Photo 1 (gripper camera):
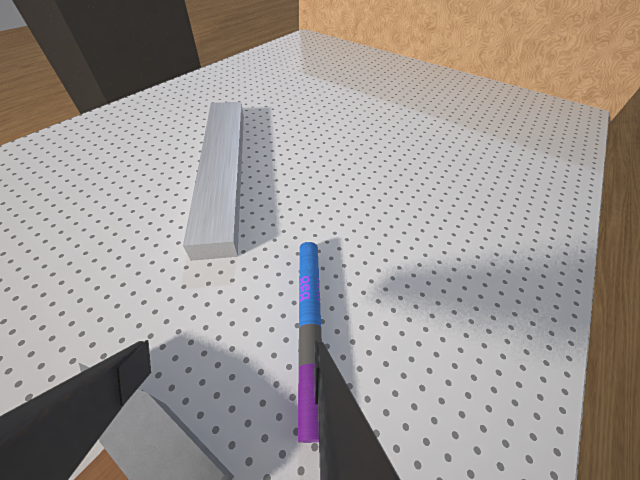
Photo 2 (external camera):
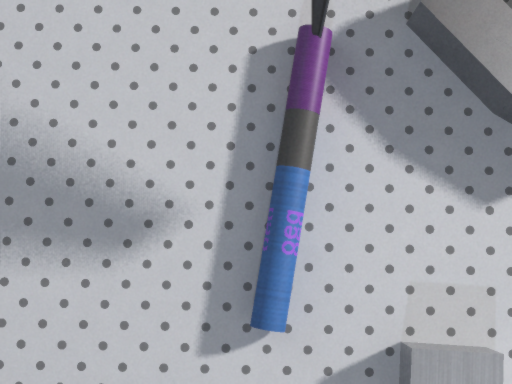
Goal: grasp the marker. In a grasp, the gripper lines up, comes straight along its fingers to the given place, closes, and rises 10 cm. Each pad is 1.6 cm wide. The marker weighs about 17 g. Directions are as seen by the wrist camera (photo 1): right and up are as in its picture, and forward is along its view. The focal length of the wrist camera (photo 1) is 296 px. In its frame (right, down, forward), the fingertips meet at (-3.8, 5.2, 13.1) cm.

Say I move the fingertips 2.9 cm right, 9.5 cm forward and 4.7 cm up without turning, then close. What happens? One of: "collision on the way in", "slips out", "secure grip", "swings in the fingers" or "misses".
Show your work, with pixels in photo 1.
Open fingertips: (260, 245) and (354, 246)
Their height above the table: 3.4 cm
Way in: clear.
Between the pads: nothing. They close 1.5 cm to the side of it.
Answer: misses
